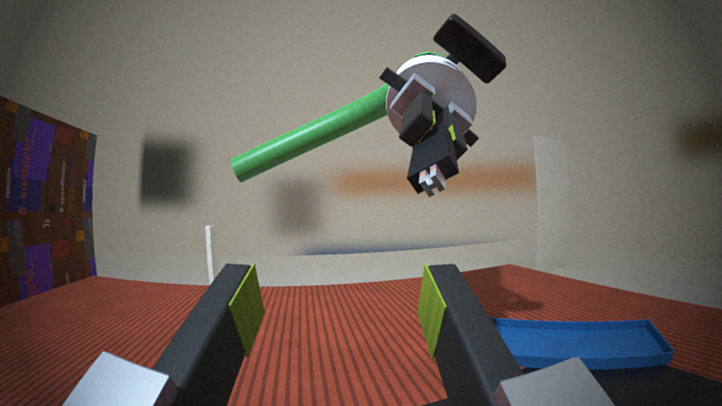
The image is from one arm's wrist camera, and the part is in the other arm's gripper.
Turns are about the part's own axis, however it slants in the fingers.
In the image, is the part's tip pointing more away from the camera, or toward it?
Toward

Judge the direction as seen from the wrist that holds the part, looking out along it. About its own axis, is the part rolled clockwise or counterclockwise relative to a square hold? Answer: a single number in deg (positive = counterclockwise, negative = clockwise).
19
